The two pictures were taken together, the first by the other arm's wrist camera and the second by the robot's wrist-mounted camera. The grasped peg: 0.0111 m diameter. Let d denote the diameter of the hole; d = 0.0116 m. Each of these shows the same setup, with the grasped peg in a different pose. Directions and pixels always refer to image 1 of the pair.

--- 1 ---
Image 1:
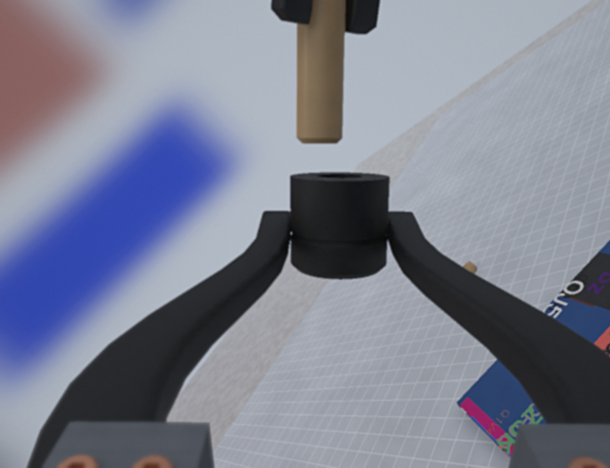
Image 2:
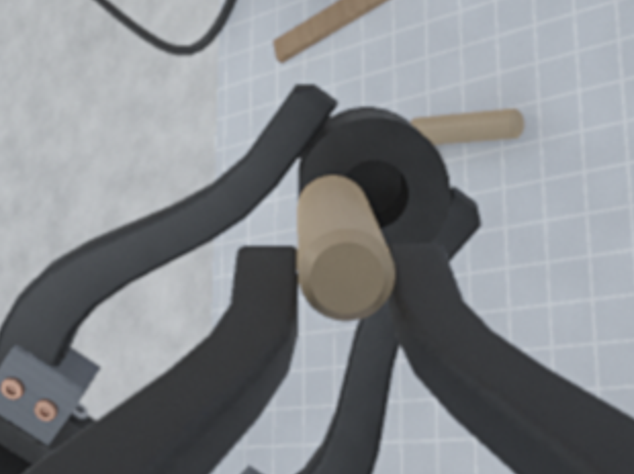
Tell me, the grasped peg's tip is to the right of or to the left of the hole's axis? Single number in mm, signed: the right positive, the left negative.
-5

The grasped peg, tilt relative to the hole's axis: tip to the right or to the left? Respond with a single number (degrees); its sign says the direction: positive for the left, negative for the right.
0

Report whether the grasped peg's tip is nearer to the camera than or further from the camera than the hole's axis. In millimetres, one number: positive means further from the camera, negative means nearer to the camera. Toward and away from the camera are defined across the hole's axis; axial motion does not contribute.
-5

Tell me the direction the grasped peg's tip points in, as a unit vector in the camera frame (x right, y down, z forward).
[-0.01, 0.98, 0.19]

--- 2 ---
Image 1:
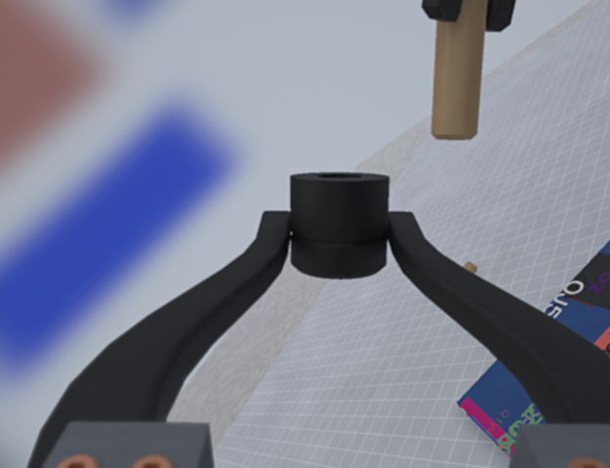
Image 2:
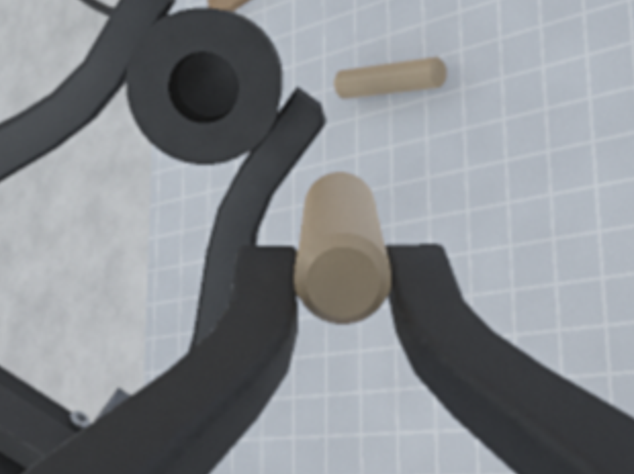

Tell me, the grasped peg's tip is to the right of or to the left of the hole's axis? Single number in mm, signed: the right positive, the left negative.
28

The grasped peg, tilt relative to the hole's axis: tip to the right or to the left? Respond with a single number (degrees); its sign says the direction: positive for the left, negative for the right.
0

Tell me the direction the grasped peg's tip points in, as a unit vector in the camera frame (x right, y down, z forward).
[0.01, 0.97, 0.24]

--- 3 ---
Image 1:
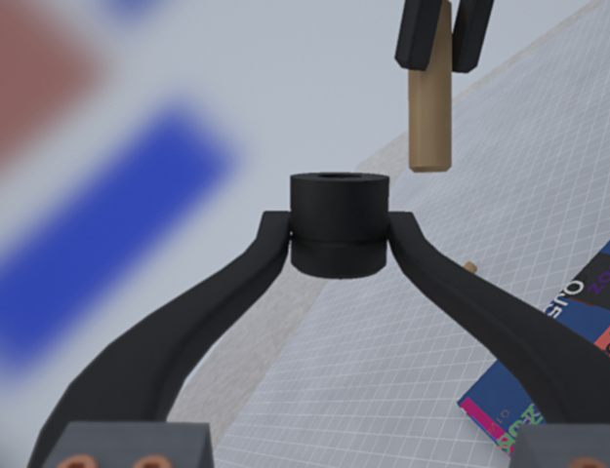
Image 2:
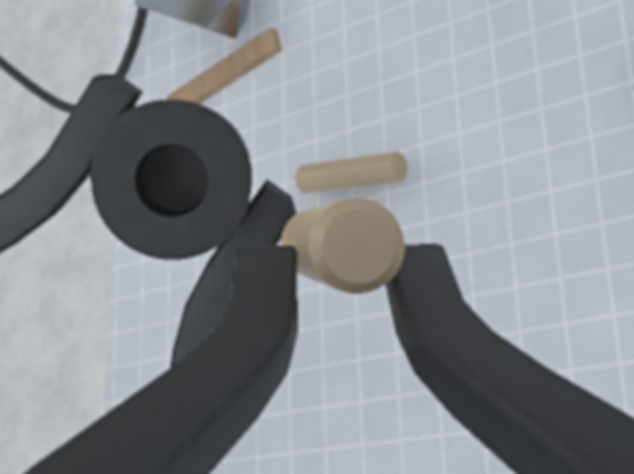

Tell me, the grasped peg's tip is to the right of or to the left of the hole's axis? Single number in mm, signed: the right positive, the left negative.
23

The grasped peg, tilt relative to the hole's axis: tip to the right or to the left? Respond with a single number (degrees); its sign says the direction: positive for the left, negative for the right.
-3

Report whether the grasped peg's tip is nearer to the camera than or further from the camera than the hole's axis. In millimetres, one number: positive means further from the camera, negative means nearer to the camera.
8

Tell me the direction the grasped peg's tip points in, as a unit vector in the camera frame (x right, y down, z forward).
[0.02, 1.00, 0.08]
